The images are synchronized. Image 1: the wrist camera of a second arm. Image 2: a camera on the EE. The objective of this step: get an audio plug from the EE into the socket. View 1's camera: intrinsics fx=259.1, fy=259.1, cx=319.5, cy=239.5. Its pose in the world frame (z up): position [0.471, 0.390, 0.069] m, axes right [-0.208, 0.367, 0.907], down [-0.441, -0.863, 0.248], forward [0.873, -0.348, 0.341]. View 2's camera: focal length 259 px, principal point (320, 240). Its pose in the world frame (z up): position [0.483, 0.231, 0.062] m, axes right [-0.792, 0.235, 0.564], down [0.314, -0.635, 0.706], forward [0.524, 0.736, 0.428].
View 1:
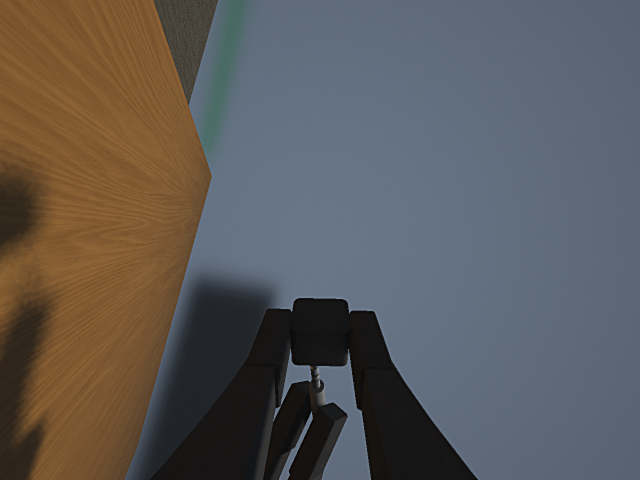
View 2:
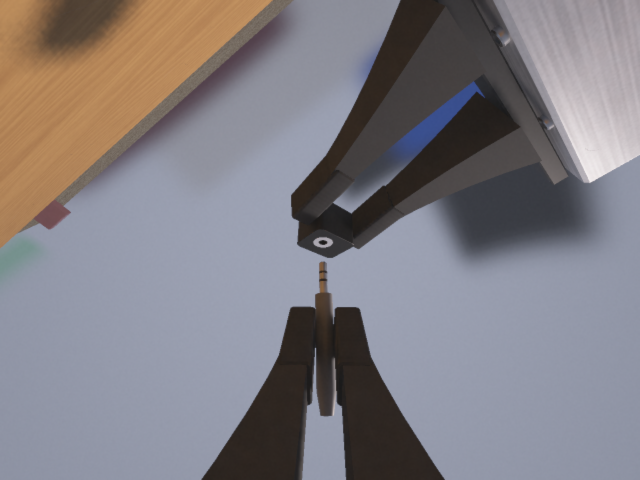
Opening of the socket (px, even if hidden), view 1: (314, 348)
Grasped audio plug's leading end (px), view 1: (314, 365)
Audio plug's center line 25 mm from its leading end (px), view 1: (317, 400)
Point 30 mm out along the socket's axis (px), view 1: (313, 395)
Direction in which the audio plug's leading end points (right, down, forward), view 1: [-0.06, -0.88, -0.47]
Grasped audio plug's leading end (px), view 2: (322, 262)
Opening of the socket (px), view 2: (323, 242)
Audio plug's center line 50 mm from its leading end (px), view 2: (326, 400)
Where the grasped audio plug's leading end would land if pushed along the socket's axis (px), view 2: (323, 242)
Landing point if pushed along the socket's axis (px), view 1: (314, 348)

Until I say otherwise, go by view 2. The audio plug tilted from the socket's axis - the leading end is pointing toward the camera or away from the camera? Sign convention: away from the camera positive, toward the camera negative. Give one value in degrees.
-4

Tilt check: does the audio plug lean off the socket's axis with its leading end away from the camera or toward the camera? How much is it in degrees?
Toward, 4°

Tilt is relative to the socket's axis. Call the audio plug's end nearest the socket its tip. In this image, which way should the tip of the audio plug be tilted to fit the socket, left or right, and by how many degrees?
Right, 2 degrees

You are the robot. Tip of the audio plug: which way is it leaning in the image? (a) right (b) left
b
